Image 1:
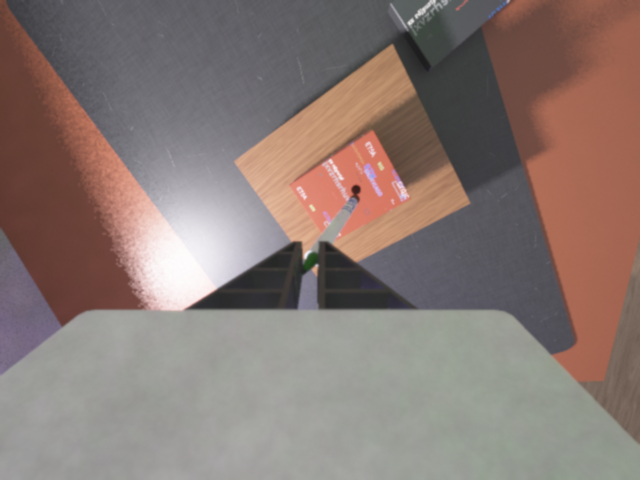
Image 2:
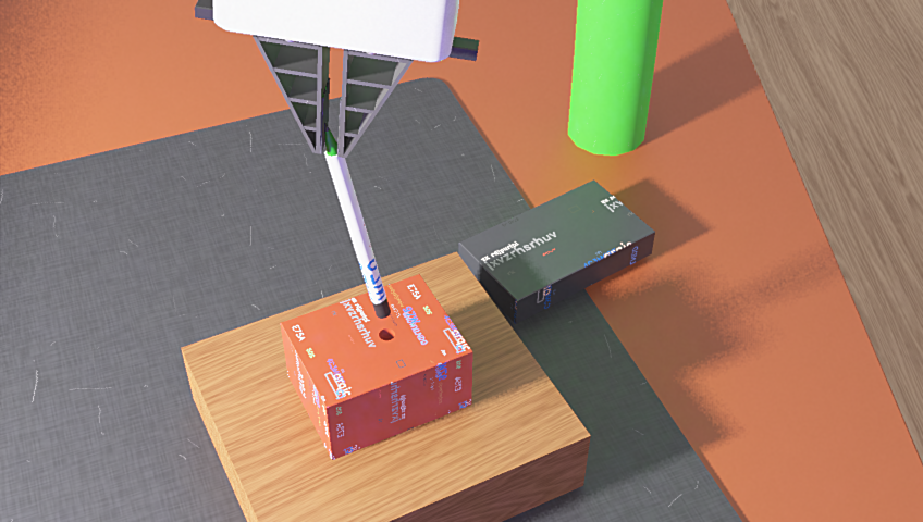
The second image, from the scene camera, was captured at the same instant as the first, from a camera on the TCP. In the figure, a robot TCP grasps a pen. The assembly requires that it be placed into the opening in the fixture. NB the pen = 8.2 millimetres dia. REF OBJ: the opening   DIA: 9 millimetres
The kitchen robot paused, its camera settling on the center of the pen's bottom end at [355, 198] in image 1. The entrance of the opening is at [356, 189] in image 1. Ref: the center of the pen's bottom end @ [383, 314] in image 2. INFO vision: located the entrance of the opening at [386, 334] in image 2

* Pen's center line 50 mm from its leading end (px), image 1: [341, 218]
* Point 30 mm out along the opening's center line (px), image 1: [355, 198]
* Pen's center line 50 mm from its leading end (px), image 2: [362, 246]
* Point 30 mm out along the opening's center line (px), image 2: [384, 296]
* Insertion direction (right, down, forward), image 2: [-0.01, 0.71, 0.70]
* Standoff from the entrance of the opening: 19.7 mm
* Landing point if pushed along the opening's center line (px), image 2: [385, 338]
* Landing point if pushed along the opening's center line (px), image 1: [355, 193]
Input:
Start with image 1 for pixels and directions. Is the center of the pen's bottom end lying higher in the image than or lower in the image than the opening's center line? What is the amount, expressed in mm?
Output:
Lower, 3.2 mm
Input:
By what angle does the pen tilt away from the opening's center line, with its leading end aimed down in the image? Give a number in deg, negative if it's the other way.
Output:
-1
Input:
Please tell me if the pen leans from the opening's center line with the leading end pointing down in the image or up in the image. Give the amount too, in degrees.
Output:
Up, 1 degree
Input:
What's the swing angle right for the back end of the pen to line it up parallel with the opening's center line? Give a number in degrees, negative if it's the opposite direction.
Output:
10
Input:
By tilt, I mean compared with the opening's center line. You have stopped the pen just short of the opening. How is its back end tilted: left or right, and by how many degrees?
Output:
Left, 10°
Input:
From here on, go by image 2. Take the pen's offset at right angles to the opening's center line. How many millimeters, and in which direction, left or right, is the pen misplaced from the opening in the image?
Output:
1.1 mm, left
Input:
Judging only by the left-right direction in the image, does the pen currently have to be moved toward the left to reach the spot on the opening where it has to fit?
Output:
No
